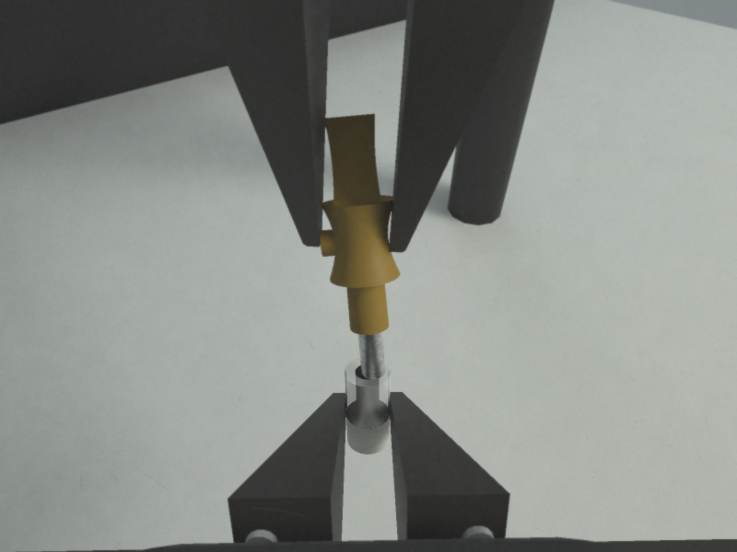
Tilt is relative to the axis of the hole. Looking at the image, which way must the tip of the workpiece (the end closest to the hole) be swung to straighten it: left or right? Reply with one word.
left
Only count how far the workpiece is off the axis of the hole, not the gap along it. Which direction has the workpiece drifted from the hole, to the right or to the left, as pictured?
It has drifted to the right.
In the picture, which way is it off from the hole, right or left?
right
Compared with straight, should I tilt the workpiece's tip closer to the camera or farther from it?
Farther from the camera.
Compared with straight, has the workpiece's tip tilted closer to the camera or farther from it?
Closer to the camera.
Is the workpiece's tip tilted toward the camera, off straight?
Yes.
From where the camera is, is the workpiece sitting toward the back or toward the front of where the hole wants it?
front
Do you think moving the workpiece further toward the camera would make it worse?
Yes
